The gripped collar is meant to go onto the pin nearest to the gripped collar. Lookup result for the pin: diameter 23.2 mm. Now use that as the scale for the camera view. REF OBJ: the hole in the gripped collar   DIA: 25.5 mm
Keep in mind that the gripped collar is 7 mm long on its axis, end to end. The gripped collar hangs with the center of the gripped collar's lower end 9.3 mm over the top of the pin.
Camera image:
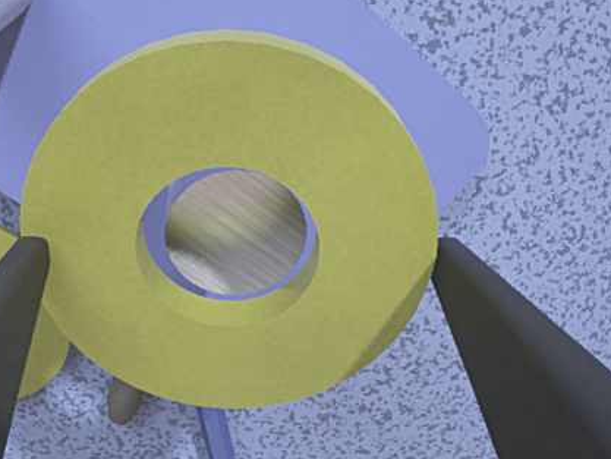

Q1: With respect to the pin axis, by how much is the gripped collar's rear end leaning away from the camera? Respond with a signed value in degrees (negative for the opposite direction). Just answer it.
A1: -1
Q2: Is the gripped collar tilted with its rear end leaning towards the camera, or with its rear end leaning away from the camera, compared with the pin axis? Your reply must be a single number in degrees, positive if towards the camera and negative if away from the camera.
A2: 1
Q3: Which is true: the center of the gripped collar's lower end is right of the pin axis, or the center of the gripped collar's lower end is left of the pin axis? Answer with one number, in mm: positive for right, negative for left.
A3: -1.0
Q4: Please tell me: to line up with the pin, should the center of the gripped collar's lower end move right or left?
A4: right
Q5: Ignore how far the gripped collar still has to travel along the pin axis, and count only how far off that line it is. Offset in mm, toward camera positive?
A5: 6.5 mm
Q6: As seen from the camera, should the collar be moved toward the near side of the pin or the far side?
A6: far
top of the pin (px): x=236, y=235
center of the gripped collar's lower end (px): x=228, y=228
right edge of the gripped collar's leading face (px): x=427, y=220
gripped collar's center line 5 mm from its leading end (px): x=227, y=246
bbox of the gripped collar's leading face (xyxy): [34, 29, 427, 381]
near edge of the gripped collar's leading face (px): x=210, y=30
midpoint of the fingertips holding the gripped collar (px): x=241, y=251
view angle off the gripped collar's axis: 29°
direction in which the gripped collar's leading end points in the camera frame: [0.08, -0.53, 0.84]
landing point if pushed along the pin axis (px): x=226, y=200
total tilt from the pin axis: 4°
